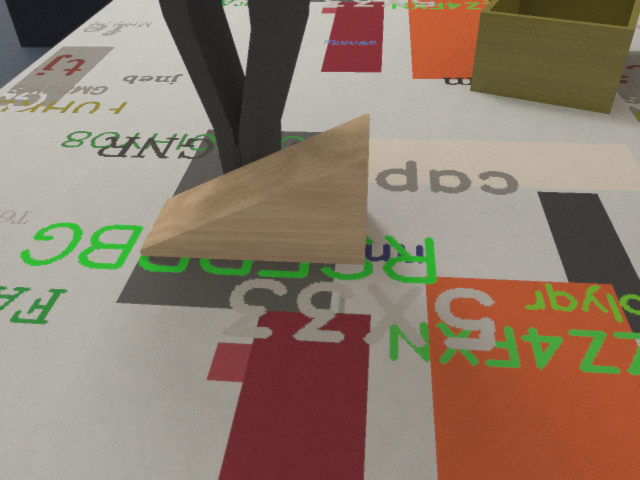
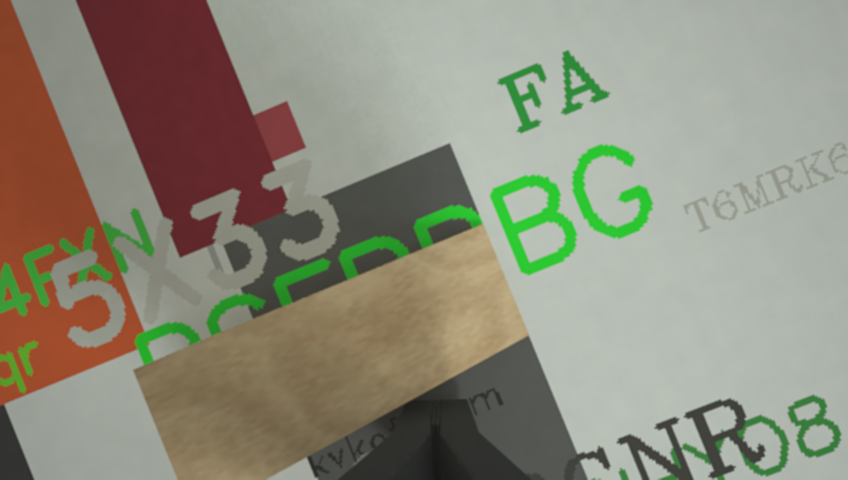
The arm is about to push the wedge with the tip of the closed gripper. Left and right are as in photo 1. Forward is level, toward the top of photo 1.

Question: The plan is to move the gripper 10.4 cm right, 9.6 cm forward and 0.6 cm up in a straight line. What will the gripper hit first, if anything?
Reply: Nothing
